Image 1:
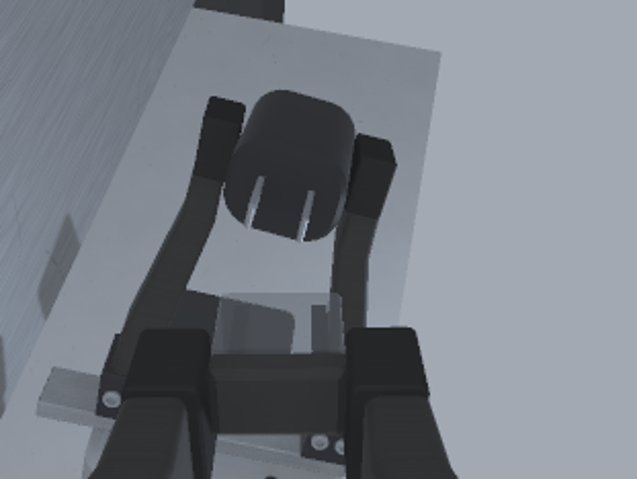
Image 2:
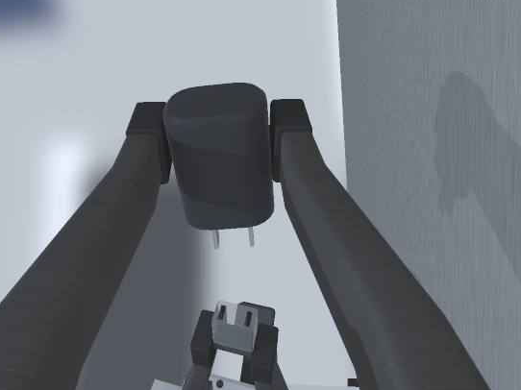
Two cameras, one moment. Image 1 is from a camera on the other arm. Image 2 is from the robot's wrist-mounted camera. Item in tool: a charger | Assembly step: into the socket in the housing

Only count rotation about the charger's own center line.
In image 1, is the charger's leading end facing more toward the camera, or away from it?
toward
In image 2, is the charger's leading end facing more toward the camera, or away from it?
away
